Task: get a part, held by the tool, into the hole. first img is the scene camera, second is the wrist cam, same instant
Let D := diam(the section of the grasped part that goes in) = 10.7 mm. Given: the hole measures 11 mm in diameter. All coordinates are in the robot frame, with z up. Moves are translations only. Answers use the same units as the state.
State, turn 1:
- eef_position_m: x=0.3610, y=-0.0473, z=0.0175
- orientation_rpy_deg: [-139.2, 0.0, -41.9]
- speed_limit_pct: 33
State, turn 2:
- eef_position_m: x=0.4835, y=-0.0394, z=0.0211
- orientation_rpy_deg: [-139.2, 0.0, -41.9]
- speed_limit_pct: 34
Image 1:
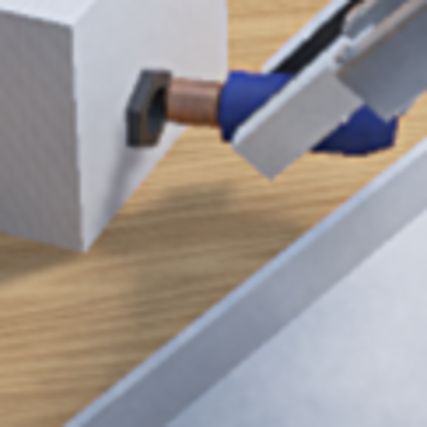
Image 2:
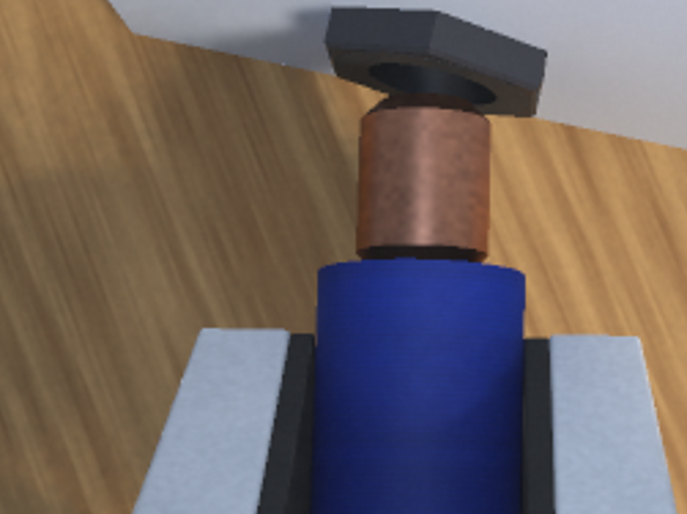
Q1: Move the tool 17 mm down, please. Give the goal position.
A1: x=0.4835, y=-0.0394, z=0.0041
